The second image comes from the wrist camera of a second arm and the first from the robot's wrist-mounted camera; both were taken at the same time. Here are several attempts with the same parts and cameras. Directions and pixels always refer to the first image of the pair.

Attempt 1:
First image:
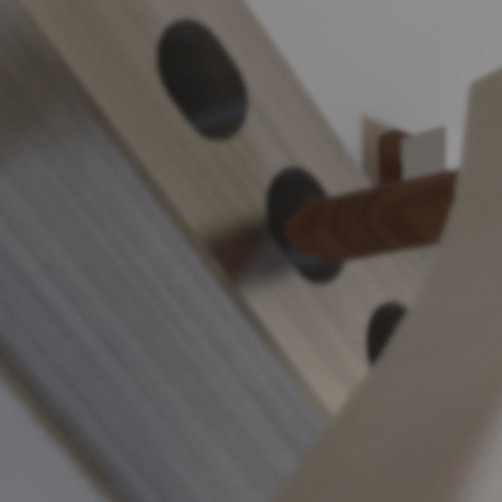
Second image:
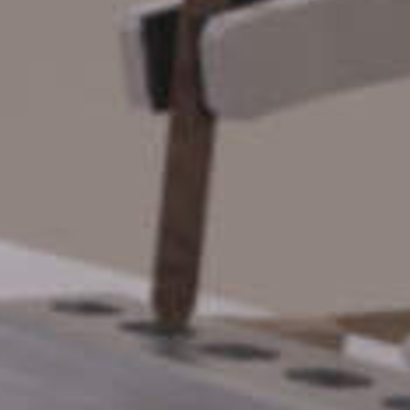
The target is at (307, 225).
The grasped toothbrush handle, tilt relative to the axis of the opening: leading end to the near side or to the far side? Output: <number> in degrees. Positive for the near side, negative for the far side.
-4.5
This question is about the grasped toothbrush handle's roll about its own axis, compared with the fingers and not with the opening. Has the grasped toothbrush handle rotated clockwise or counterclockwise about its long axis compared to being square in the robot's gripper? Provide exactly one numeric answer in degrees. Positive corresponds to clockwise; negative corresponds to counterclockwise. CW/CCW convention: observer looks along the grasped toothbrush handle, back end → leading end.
-3.1
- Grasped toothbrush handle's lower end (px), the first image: (300, 237)

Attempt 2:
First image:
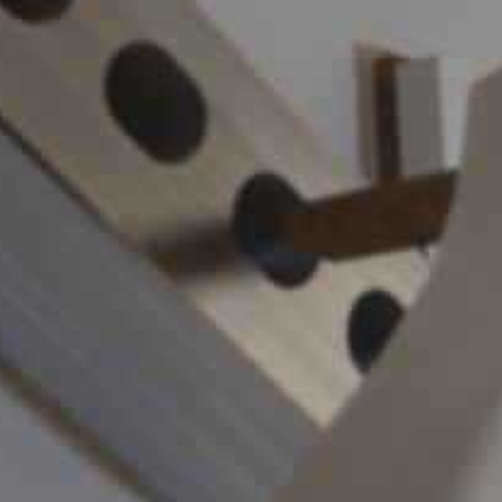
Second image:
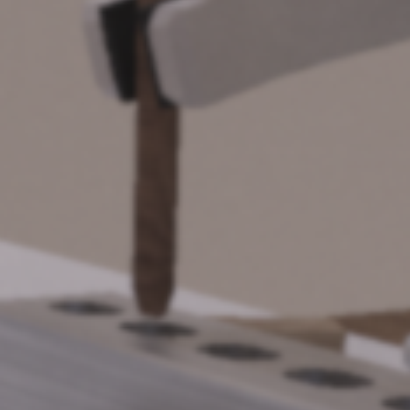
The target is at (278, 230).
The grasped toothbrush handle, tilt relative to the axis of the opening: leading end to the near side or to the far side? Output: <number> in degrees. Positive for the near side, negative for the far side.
0.1
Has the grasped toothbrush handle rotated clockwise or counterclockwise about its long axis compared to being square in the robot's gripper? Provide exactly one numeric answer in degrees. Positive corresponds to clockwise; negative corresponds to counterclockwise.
0.0
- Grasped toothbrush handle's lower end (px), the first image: (299, 236)

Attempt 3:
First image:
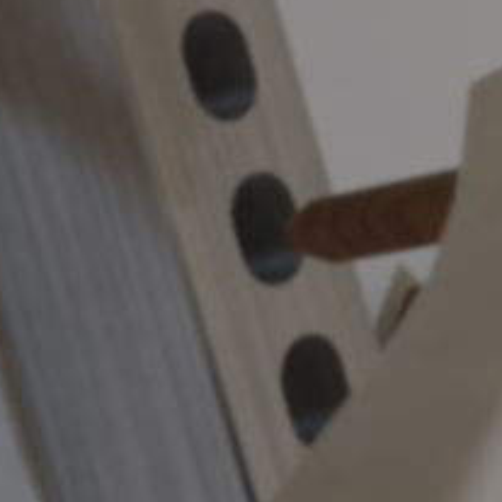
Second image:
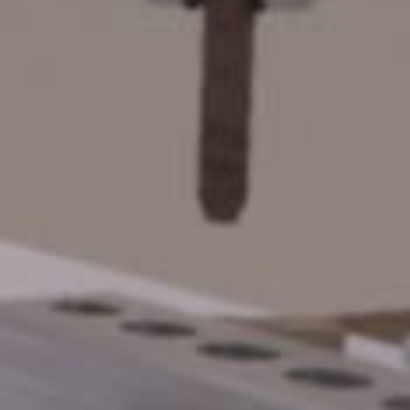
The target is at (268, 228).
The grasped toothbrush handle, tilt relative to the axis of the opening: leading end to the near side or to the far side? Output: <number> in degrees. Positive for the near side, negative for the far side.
0.0
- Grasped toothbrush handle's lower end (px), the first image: (300, 237)

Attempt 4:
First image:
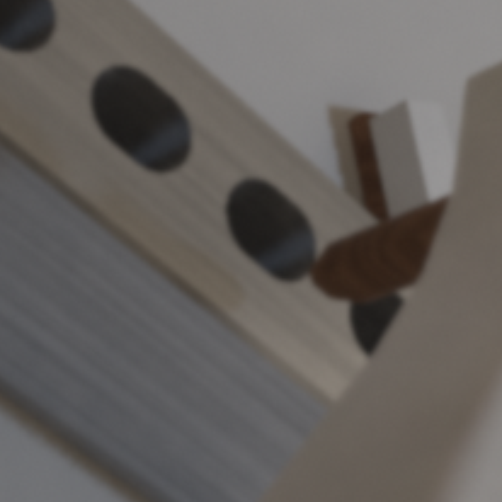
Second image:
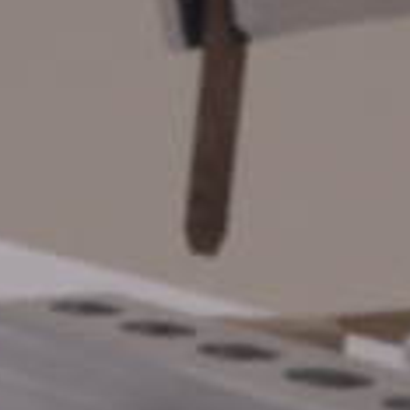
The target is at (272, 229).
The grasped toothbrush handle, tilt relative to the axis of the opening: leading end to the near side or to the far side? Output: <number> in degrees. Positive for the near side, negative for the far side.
-4.5
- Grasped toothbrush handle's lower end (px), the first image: (326, 281)

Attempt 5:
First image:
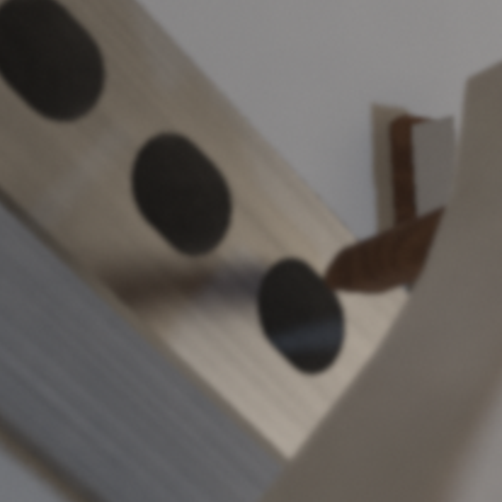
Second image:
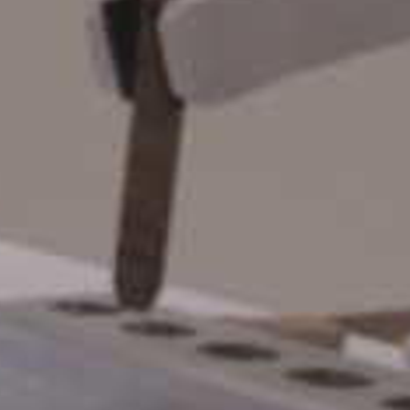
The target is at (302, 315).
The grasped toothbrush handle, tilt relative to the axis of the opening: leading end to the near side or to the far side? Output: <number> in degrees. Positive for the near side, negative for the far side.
-6.8
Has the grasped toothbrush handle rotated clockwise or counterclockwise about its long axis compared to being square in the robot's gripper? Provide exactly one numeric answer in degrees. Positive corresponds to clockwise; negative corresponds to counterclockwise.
-28.3
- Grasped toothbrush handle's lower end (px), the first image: (341, 279)

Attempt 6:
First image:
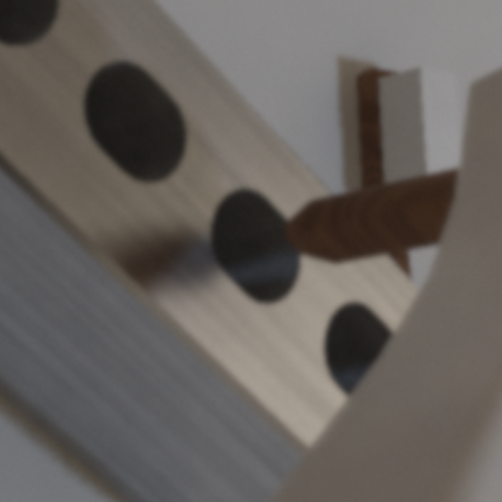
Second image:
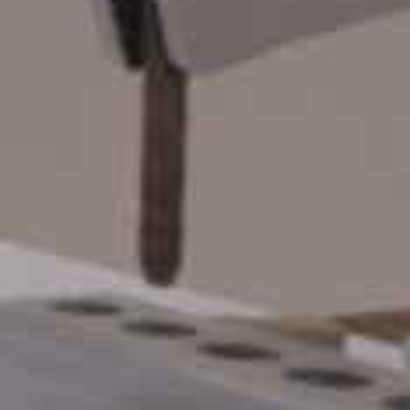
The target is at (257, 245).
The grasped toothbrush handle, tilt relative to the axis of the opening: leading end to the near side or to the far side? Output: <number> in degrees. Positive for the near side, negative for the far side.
0.0
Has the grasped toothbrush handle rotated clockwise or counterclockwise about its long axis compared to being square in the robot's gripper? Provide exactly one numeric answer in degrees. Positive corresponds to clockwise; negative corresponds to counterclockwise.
0.0
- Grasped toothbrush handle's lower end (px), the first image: (300, 237)
